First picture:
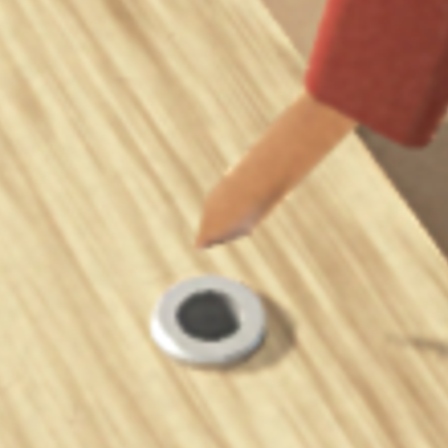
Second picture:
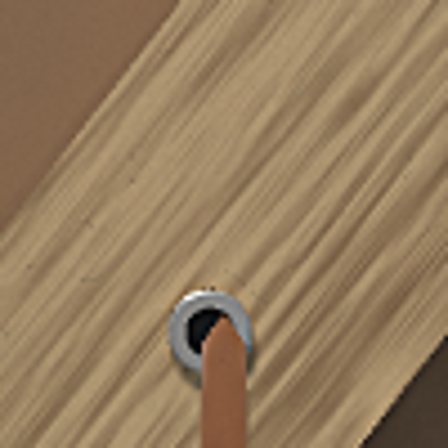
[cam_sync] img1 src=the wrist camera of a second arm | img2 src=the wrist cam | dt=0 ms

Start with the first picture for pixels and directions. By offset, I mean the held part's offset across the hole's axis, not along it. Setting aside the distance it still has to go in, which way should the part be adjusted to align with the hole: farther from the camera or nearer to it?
Nearer
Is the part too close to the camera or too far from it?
Too far
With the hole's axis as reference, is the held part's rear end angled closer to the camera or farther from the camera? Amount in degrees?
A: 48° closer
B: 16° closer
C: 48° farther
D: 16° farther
B
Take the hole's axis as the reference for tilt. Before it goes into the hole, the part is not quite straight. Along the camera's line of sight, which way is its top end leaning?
Toward the camera
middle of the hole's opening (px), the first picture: (209, 315)
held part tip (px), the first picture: (198, 246)
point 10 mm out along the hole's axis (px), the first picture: (211, 241)
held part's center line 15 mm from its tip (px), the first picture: (265, 175)
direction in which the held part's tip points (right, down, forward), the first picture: [-0.41, 0.30, 0.86]
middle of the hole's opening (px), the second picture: (210, 332)
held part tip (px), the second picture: (224, 318)
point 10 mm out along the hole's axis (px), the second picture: (216, 334)
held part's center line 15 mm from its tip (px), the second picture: (224, 381)
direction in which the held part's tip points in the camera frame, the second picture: [0.00, -0.52, 0.85]
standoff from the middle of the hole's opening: 7.4 mm
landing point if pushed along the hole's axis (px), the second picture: (219, 318)
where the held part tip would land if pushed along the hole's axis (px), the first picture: (197, 301)
